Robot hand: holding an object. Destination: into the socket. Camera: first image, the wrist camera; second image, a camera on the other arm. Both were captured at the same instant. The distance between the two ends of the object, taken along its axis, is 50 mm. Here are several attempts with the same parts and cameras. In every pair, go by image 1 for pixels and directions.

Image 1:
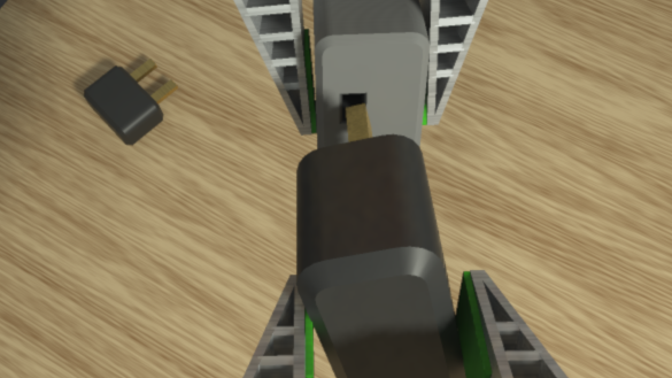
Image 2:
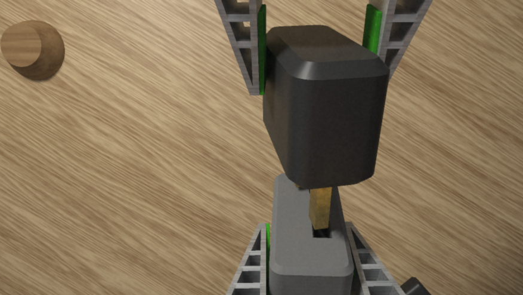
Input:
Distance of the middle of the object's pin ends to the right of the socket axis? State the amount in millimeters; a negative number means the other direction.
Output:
3.5
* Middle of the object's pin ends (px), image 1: x=369, y=154
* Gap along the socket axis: 1.4 mm

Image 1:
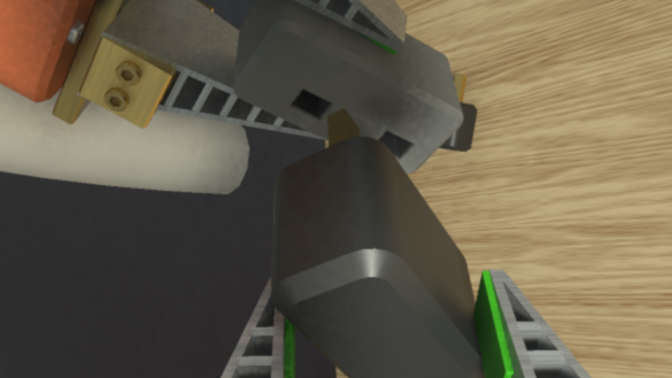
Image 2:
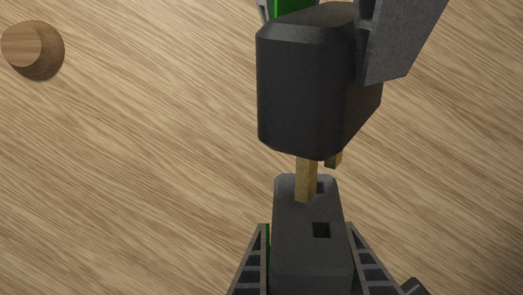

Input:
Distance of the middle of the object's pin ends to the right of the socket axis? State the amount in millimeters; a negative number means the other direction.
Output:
2.5
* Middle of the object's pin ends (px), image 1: x=368, y=154
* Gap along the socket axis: 7.7 mm
